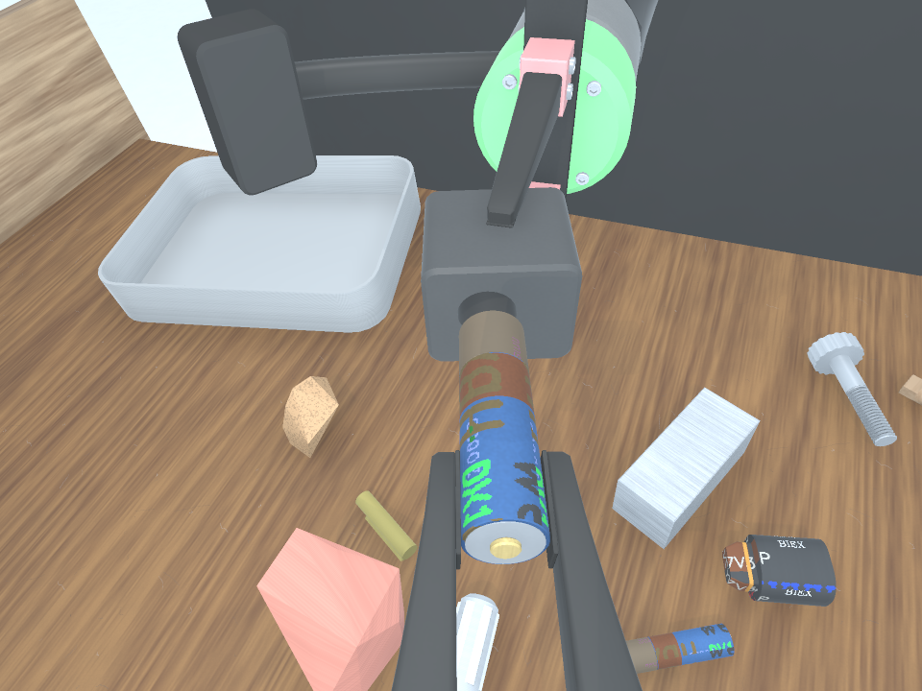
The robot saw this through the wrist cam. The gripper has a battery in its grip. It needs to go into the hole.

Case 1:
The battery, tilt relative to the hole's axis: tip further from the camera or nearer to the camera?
Further

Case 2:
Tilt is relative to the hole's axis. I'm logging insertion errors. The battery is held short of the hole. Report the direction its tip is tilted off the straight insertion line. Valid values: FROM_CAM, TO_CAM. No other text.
FROM_CAM

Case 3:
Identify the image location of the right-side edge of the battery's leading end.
[523, 332]

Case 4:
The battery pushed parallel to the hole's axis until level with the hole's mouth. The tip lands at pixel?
[488, 285]

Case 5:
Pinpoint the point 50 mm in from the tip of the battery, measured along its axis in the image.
[505, 544]

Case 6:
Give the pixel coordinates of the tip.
[491, 334]

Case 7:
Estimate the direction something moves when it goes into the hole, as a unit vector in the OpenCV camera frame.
[-0.01, -0.73, 0.69]

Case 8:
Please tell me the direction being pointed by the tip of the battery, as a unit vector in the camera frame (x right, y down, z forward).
[-0.01, -0.68, 0.73]

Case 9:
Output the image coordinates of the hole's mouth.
[487, 313]

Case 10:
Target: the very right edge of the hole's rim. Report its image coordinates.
[516, 311]

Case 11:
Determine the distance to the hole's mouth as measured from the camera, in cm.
15.0 cm

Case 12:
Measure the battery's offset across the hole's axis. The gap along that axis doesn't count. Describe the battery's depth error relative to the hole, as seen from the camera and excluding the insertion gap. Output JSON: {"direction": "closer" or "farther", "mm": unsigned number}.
{"direction": "closer", "mm": 9}

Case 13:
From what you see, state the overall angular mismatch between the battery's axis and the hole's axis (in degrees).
4°
